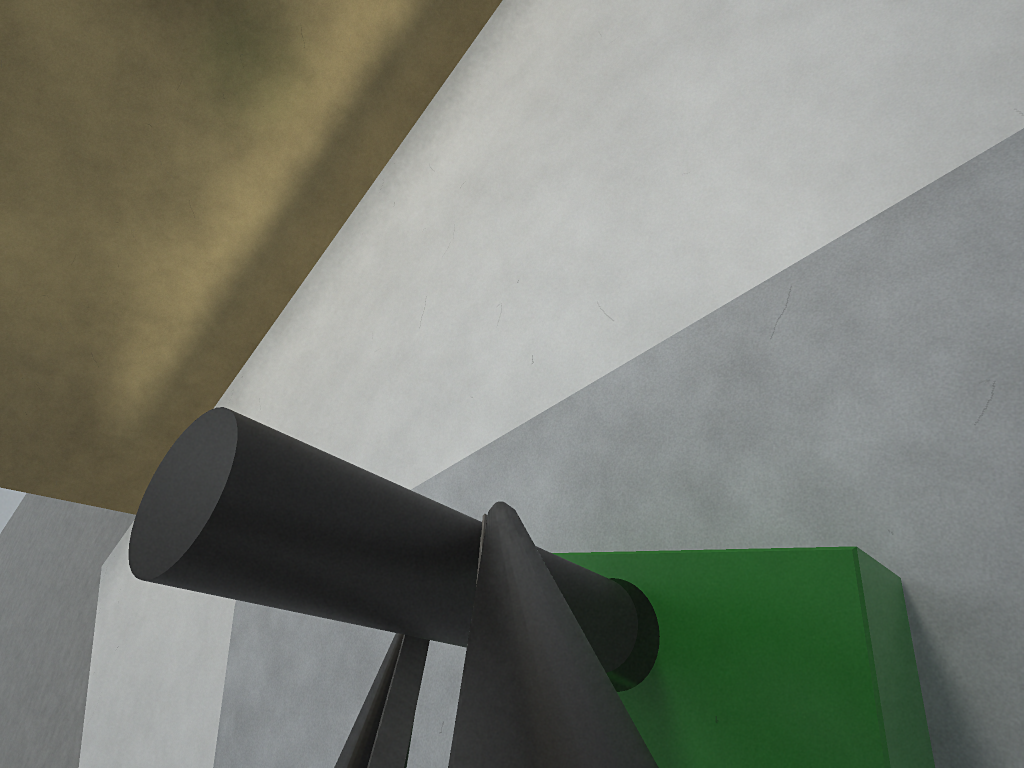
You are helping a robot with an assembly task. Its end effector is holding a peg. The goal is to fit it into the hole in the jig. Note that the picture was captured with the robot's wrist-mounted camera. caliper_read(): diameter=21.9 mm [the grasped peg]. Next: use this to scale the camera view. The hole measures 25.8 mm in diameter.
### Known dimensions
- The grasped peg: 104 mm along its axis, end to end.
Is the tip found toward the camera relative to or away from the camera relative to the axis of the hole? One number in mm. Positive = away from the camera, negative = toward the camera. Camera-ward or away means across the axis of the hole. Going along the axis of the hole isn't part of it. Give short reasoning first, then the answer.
Tip at x=596, y=623, hole at x=612, y=632
Gap along the axis ≈ 5.5 mm
Pushed straight in, it lands at x=608, y=625
Its miss has a component of 4.0 px away from the camera
Scale that way ≈ 3.51 px/mm
Offset = 4.0 / 3.51 = 1.1 mm
Final answer: 1.1

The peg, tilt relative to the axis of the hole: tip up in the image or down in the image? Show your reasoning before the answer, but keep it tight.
Tip at x=596, y=623
50 mm back along its center line: x=463, y=580
If it were straight, that would be at x=448, y=599
The difference has a component of 20.6 px up in the image
At about 5.76 px/mm, that's 20.6 / 5.76 = 3.6 mm
Its back end leans asin(3.6 / 50) = 4° that way, so its tip points down in the image
Final answer: down

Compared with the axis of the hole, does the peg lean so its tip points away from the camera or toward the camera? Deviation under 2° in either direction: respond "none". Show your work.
If it were straight, the peg would be seen about 33° from end-on
It's seen about 30° from end-on
Its back end leans 33 - 30 = 3° toward the camera, so its tip points away from the camera
Final answer: away

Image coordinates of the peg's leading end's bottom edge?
x=590, y=673

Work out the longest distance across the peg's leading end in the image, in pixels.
97 px

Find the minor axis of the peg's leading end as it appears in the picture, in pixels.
79 px

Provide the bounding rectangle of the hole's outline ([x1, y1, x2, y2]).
[569, 578, 659, 691]

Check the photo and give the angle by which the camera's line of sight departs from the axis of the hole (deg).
32°

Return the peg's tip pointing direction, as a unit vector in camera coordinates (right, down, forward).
[0.60, 0.45, 0.67]

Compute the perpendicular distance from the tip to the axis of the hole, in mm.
1.8 mm
